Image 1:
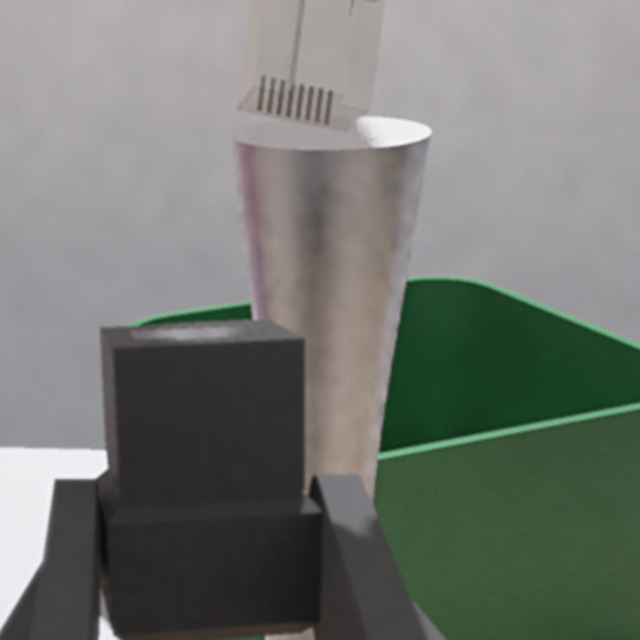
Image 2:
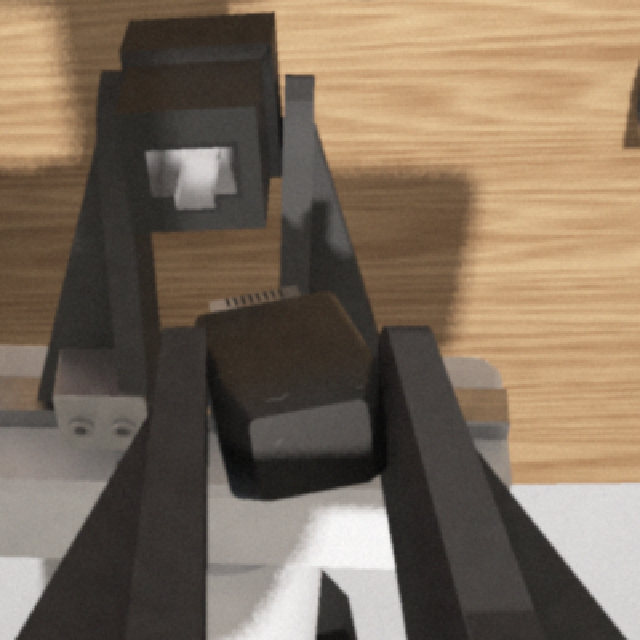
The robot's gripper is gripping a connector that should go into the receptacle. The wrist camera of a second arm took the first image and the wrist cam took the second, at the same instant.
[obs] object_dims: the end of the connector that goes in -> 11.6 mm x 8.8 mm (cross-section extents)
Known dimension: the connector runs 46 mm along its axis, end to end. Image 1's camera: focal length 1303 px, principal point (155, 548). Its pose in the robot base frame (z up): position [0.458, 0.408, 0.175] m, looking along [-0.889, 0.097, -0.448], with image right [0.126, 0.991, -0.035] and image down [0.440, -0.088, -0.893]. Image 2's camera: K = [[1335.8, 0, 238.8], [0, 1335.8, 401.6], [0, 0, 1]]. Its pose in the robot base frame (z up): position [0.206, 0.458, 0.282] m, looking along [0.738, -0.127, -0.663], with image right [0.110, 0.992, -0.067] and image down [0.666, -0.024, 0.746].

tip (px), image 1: (302, 111)
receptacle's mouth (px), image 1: (196, 332)
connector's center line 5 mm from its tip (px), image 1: (308, 61)
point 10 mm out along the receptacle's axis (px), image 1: (193, 237)
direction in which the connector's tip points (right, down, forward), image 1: [-0.14, 0.99, -0.02]
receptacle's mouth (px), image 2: (191, 172)
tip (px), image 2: (255, 316)
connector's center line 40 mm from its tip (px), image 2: (304, 430)
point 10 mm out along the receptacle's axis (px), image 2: (184, 207)
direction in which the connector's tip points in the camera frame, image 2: [-0.11, -0.36, 0.93]
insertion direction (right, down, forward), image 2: [0.06, -0.61, 0.79]
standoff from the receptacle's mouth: 21.8 mm
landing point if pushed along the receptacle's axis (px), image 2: (264, 232)
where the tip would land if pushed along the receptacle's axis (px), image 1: (303, 339)
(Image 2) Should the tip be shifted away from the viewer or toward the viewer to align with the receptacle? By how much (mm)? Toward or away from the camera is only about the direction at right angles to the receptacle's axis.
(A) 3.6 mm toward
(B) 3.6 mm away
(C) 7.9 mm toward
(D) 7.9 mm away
C
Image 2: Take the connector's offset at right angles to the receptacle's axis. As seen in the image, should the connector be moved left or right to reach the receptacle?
Left
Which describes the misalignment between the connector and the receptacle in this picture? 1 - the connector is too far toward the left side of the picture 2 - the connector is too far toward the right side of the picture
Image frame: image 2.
2
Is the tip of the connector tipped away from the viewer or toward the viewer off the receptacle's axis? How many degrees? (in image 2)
away, 18 degrees
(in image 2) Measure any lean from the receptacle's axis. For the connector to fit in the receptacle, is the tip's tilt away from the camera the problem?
Yes
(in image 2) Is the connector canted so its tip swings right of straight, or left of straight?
Left
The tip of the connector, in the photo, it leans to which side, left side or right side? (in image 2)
left
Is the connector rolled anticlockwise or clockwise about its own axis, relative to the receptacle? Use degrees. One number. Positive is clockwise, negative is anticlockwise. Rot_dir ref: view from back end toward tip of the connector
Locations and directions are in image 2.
-4
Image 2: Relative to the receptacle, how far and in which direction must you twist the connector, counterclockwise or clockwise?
Twist it 4° clockwise.
